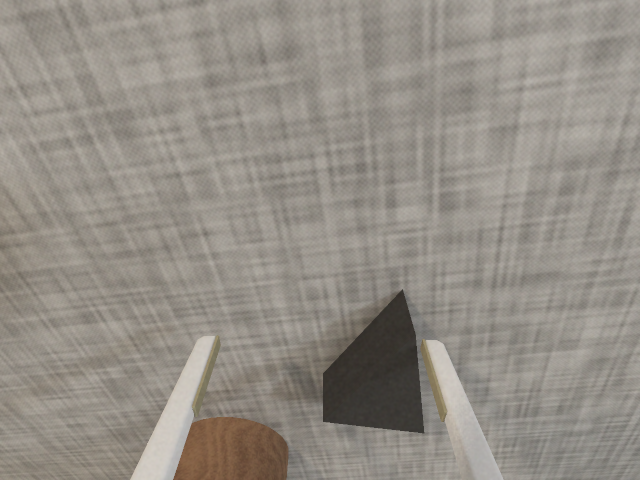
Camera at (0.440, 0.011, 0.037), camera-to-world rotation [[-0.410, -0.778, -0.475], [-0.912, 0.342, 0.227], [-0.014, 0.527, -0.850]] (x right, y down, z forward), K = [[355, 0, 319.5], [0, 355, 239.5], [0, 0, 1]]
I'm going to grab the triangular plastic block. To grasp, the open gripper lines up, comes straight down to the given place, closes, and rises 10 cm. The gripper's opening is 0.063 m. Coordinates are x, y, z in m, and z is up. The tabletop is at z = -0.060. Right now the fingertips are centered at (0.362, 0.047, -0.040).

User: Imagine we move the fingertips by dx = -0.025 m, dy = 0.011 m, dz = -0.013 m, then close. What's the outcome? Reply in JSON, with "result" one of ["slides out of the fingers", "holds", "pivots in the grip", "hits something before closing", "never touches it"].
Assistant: {"result": "hits something before closing"}

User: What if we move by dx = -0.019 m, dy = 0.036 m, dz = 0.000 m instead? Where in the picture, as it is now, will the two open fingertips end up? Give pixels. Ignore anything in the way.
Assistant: (163, 401) and (337, 404)
